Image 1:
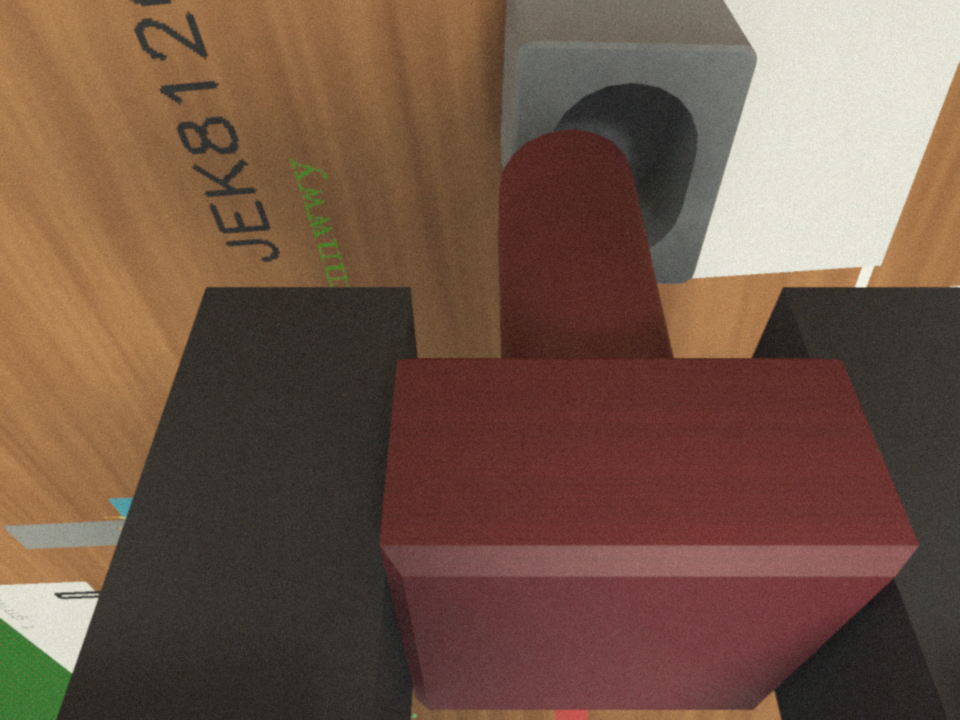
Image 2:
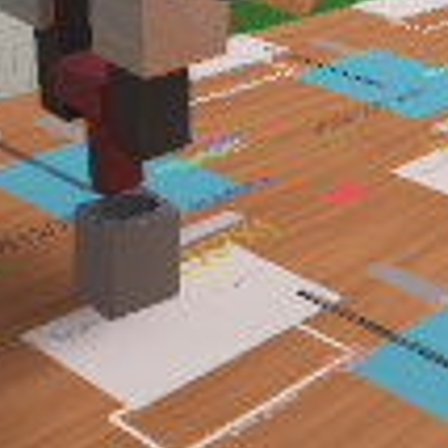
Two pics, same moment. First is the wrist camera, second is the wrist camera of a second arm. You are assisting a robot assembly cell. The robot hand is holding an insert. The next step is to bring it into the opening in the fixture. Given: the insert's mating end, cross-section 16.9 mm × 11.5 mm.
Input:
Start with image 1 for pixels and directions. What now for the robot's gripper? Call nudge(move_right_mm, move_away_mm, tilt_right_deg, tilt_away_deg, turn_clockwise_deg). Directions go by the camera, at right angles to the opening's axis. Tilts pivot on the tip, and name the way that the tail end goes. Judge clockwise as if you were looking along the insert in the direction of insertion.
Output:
nudge(5.3, 1.7, 1, -4, 1)
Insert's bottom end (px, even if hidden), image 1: [561, 206]
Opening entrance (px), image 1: [616, 181]
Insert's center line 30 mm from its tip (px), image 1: [596, 503]
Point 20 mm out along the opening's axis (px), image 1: [650, 324]
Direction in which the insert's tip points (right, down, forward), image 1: [0.00, -0.77, 0.64]
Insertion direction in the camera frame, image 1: [0.01, -0.72, 0.70]
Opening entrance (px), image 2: [127, 206]
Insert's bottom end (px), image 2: [117, 185]
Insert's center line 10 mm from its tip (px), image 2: [115, 154]
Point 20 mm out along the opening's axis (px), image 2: [127, 143]
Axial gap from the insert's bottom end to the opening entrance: 5 mm
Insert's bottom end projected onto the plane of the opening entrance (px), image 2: [117, 199]
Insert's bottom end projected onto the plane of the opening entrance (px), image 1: [558, 178]
